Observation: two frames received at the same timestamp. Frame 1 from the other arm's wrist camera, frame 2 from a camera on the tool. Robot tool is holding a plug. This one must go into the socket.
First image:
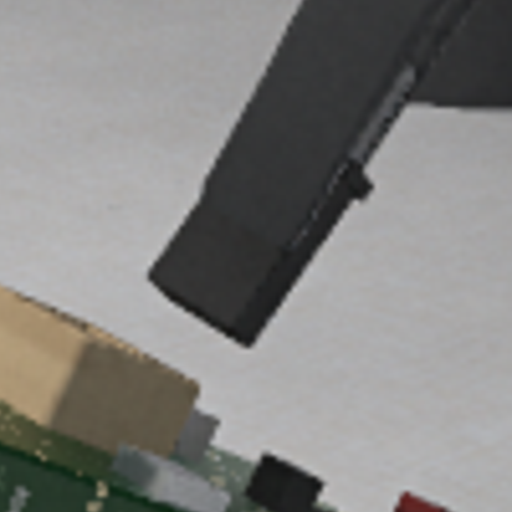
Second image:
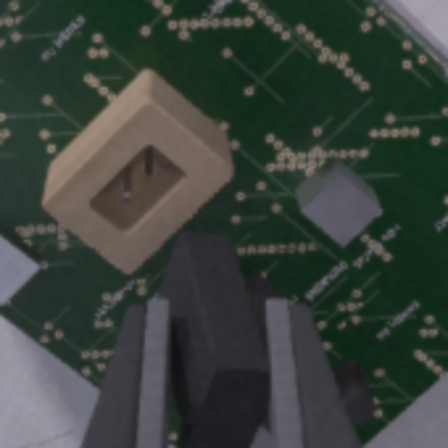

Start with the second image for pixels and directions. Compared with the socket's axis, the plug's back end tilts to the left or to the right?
right

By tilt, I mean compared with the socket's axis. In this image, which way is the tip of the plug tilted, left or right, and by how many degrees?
Left, 8.2 degrees

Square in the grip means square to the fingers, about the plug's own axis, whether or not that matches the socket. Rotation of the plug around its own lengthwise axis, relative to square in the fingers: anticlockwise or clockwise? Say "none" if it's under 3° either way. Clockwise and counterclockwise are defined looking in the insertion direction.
clockwise

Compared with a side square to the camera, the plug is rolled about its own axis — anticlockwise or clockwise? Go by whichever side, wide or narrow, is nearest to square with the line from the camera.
clockwise

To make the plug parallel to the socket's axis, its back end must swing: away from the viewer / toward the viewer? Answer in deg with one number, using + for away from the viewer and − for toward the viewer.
-8.4

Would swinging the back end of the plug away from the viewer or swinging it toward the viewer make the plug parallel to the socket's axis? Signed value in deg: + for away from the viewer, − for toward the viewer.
-8.4

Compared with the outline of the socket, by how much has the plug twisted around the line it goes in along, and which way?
Anticlockwise, 27.1°.

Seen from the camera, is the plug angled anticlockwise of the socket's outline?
Yes

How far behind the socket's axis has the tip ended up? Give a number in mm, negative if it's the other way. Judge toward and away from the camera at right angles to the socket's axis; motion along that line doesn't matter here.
7.7
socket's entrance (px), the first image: (92, 330)
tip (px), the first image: (196, 314)
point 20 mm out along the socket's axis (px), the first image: (180, 143)
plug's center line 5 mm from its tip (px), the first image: (225, 273)
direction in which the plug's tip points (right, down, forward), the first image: [-0.57, 0.82, -0.08]
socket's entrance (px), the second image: (137, 190)
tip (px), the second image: (192, 269)
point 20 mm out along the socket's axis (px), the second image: (135, 292)
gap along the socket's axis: 5.6 mm
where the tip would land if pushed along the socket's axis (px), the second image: (190, 242)
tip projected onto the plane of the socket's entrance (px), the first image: (172, 365)
